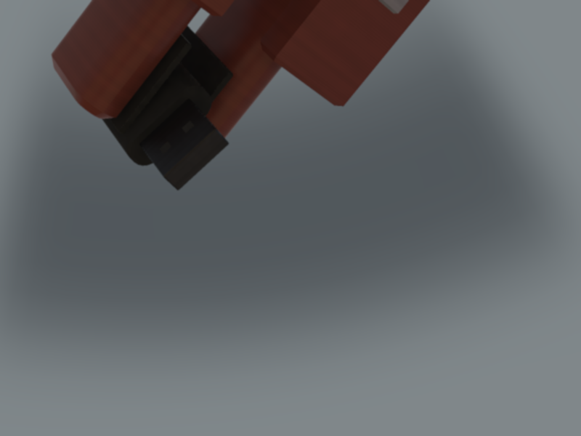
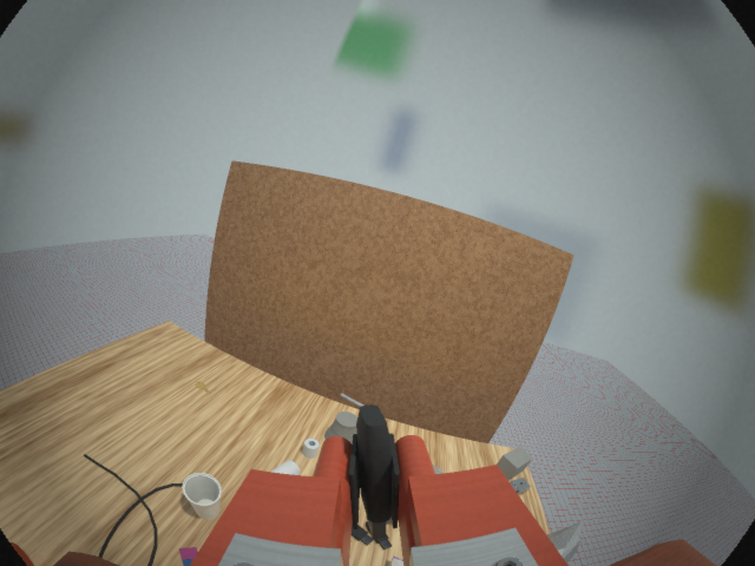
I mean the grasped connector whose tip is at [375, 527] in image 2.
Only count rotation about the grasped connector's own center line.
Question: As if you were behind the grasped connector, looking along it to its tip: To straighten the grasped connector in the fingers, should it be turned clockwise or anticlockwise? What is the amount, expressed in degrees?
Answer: clockwise, 11°

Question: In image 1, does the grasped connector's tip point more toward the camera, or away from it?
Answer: toward

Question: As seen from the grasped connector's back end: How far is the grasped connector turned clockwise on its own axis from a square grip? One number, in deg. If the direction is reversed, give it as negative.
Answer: -11

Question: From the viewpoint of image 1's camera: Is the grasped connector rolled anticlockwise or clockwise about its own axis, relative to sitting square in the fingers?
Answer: clockwise
